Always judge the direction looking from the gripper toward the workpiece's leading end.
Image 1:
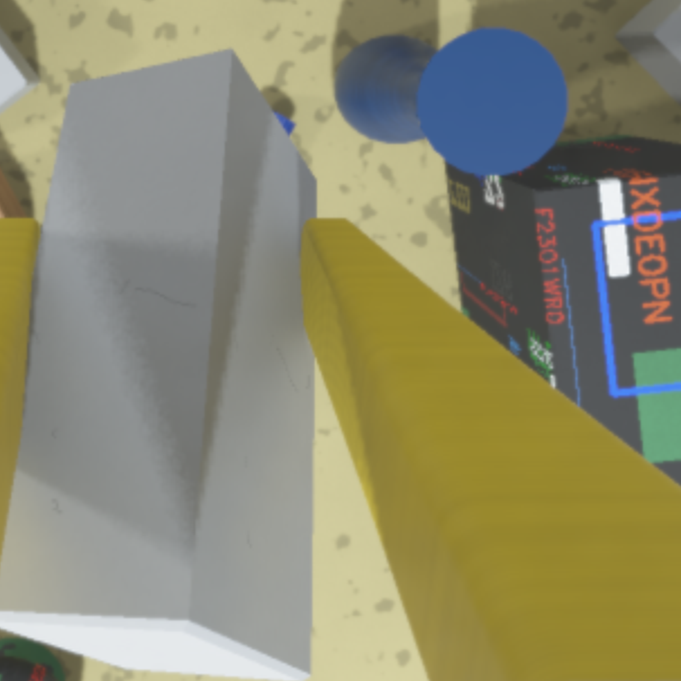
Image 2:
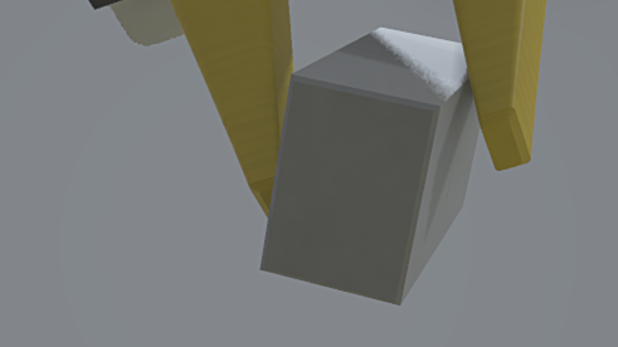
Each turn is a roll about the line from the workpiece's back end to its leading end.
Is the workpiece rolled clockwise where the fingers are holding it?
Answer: No
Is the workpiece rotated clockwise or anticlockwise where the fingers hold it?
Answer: Anticlockwise
